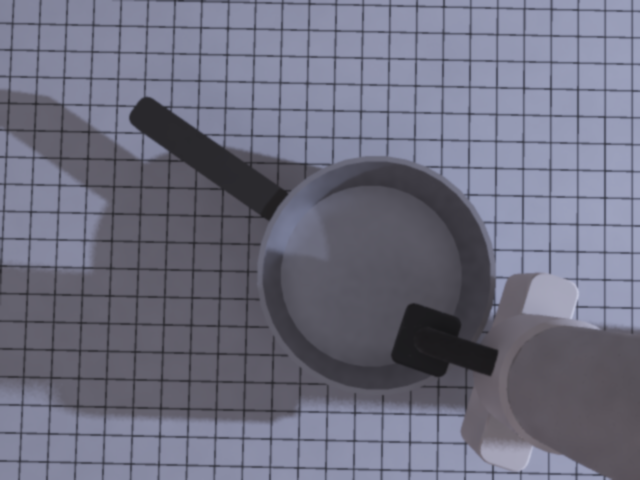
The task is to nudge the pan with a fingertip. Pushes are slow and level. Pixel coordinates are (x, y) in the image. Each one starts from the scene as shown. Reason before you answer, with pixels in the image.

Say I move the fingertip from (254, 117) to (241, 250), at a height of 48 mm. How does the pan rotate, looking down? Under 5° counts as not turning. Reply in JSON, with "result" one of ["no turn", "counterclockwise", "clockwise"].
Center of mass: (364, 269)
Looking along the push, its line passes 82 mm right of the center of mass.
Pushing on the right turns it counterclockwise.
Answer: {"result": "counterclockwise"}

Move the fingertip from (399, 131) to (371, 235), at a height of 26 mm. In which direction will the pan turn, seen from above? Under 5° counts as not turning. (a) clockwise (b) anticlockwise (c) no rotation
Center of mass: (364, 269)
Looking along the push, its line passes 1 mm right of the center of mass.
That leaves almost no lever to turn it.
Answer: c

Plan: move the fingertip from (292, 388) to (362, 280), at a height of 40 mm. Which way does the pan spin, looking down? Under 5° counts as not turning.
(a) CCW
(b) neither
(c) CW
Center of mass: (364, 269)
Looking along the push, its line passes 2 mm right of the center of mass.
That leaves almost no lever to turn it.
Answer: b
